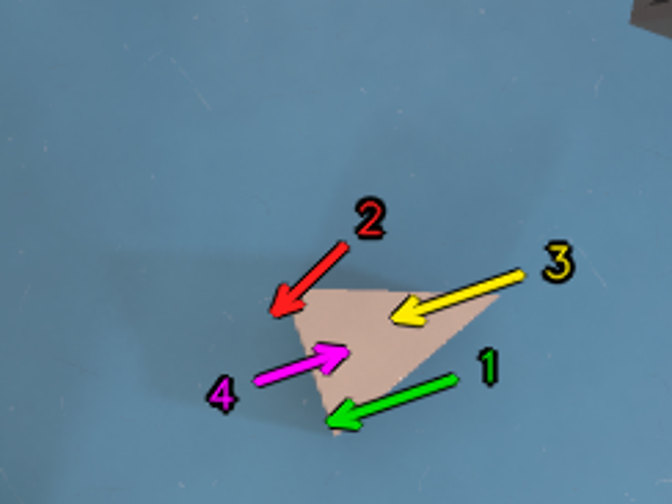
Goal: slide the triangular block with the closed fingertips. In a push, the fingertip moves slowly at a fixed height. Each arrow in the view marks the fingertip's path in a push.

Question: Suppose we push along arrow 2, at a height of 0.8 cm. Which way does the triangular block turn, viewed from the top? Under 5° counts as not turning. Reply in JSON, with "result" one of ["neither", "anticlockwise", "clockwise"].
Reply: {"result": "anticlockwise"}
